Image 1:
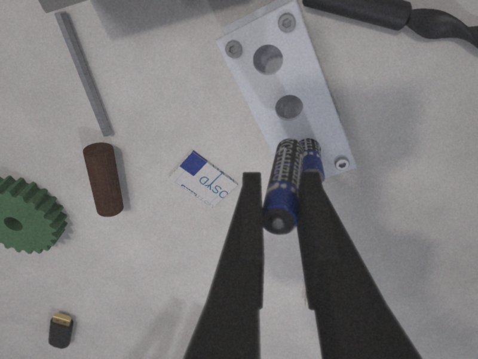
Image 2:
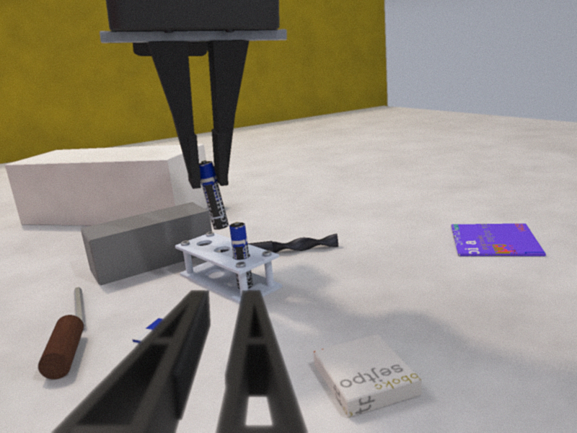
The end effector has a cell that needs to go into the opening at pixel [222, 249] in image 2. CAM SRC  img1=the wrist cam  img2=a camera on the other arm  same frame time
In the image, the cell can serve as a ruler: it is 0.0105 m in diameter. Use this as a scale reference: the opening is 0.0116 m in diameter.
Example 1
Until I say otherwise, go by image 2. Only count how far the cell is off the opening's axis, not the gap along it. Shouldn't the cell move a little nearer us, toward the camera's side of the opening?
No
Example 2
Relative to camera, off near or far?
Near
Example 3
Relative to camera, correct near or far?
Far
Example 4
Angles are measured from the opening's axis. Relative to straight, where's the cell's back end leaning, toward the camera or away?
It's leaning away from the camera.
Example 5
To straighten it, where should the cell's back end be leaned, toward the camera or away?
It should be leaned toward the camera.
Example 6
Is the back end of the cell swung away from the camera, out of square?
Yes
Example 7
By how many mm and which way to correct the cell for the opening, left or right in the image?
1.7 mm left
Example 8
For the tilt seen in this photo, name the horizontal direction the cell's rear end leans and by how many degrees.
Left, 6.4°
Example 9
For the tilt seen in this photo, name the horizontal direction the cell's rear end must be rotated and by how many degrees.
Right, 6.4°
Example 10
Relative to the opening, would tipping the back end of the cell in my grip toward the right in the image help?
Yes
